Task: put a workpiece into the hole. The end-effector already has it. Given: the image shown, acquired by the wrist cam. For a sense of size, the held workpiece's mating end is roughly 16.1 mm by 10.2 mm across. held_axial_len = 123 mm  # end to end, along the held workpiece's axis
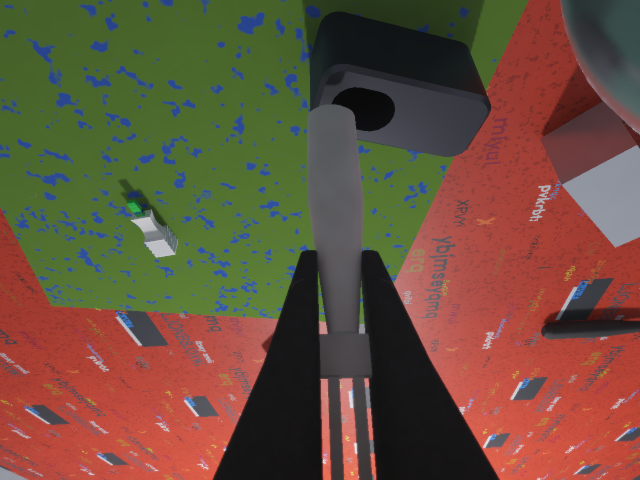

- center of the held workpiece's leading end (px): (330, 112)
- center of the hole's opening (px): (362, 110)
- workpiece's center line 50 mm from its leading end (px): (337, 222)
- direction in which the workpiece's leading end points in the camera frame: [-0.02, -0.78, 0.63]

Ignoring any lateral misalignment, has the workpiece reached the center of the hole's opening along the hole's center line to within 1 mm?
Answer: no
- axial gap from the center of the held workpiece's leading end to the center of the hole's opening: 5.0 mm
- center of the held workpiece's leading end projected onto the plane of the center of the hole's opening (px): (330, 103)

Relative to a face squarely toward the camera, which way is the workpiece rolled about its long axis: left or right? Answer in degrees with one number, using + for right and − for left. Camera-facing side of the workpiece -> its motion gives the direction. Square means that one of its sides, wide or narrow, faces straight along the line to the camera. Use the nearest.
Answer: 5

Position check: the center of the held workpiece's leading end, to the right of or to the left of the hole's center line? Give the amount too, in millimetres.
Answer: left, 11.1 mm

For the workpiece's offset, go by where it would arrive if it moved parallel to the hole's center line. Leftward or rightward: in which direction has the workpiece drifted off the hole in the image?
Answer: Leftward

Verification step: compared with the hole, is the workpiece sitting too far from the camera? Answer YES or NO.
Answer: NO

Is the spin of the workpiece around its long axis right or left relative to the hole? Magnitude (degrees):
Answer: left, 13°

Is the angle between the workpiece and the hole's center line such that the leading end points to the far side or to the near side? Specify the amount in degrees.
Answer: 0°
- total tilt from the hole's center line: 0°
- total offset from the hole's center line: 12.0 mm
